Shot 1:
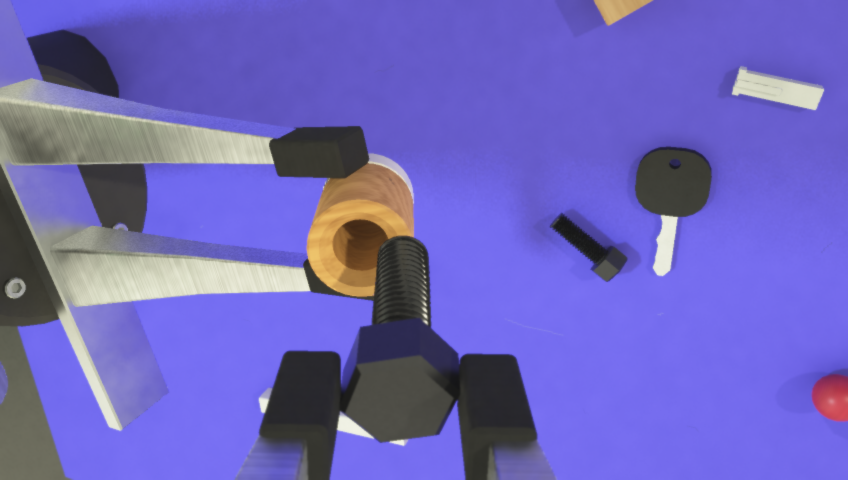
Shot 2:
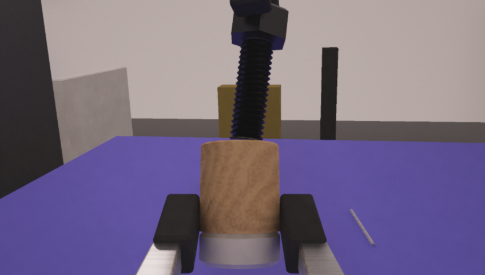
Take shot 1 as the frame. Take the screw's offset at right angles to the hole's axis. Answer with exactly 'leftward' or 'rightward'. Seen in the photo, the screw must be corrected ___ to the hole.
leftward

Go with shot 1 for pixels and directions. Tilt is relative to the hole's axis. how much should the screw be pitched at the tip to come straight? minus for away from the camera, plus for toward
-7°

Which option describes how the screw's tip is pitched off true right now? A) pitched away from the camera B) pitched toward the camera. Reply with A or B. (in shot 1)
B
